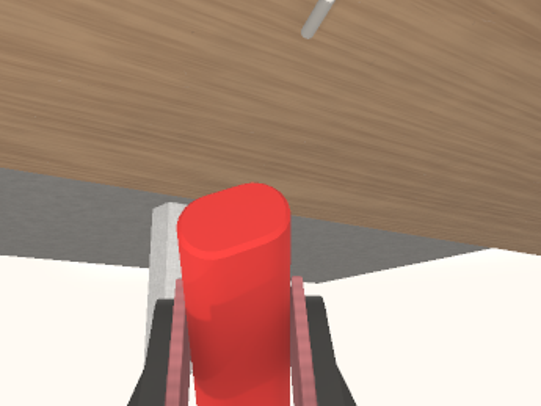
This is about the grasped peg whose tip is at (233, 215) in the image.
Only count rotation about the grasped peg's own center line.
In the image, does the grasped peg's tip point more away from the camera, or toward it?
Toward
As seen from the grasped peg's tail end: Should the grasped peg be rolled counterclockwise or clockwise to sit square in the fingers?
Counterclockwise
